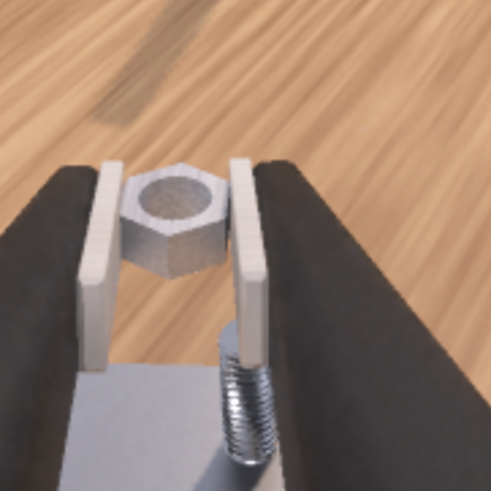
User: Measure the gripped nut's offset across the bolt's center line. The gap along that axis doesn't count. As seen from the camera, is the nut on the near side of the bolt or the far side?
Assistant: near

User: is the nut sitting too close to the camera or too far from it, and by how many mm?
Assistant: too close to the camera, 5.3 mm

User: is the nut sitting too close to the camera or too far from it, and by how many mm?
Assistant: too close to the camera, 5.3 mm

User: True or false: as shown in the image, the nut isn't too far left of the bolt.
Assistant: False
